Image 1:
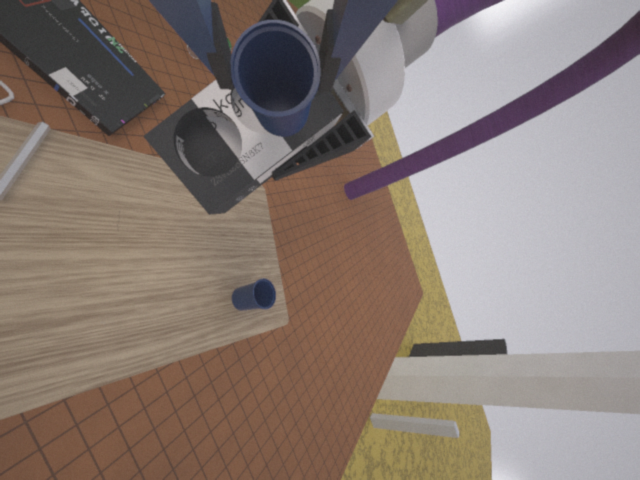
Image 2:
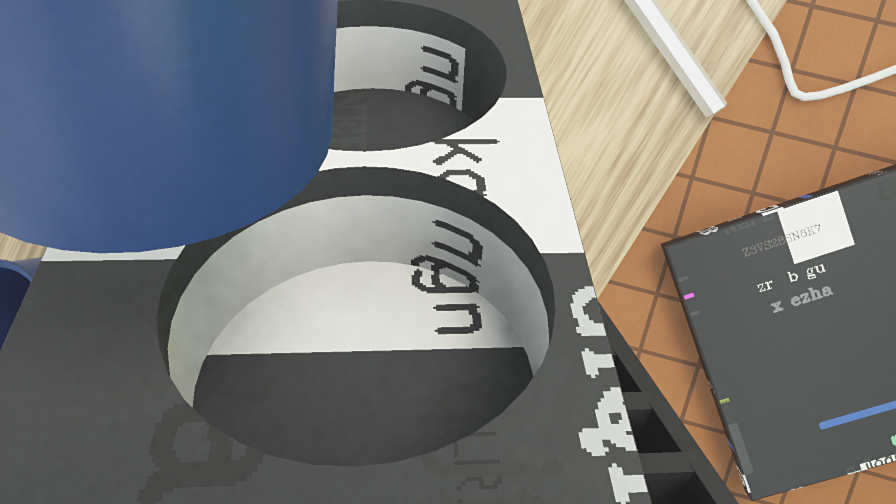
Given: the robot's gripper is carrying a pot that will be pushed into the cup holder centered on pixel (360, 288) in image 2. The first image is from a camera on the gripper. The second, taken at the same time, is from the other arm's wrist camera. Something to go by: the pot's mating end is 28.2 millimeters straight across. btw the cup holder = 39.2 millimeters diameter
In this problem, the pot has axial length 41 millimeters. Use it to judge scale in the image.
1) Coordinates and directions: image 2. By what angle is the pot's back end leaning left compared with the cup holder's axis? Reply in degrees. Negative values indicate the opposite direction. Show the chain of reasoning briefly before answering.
Leading end at [149, 129]
10 mm back along its center line: [124, 8]
If it were straight, that would be at [113, 10]
The difference has a component of 10.2 px right
At about 15.4 px/mm, that's 10.2 / 15.4 = 0.7 mm
Its back end leans asin(0.7 / 10) = 4° that way, so its leading end points left
So: -4
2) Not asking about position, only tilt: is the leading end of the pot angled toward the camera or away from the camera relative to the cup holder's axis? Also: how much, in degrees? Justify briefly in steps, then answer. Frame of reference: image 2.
Leading end at [149, 129]
10 mm back along its center line: [124, 8]
If it were straight, that would be at [113, 10]
The difference has a component of 1.1 px away from the camera
At about 6.82 px/mm, that's 1.1 / 6.82 = 0.2 mm
Its back end leans asin(0.2 / 10) = 1° that way, so its leading end points toward the camera
So: toward, 1°
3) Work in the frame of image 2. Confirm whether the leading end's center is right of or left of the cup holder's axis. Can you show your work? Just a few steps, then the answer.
Leading end at [149, 129], cup holder at [360, 288]
Gap along the axis ≈ 20.4 mm
Pushed straight in, it lands at [201, 300]
Its miss has a component of 158.8 px left
Scale that way ≈ 10.35 px/mm
Offset = 158.8 / 10.35 = 15.3 mm
So: left
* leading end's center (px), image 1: [282, 109]
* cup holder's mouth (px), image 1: [264, 99]
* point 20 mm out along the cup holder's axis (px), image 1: [262, 84]
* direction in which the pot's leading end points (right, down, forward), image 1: [-0.06, -0.13, 0.99]
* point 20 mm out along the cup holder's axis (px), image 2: [349, 124]
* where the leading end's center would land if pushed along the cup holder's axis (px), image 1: [282, 120]
